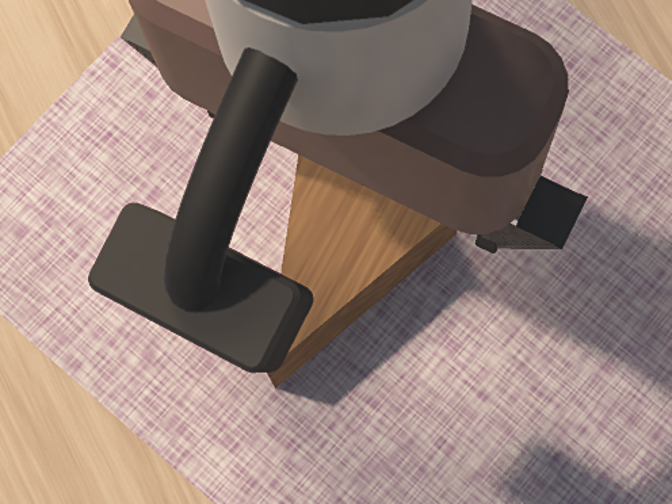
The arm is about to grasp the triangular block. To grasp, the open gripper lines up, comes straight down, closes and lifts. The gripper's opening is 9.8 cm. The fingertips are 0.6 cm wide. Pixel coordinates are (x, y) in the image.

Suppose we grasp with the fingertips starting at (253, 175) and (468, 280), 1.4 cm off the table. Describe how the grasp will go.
It's held firmly, and lifts cleanly.
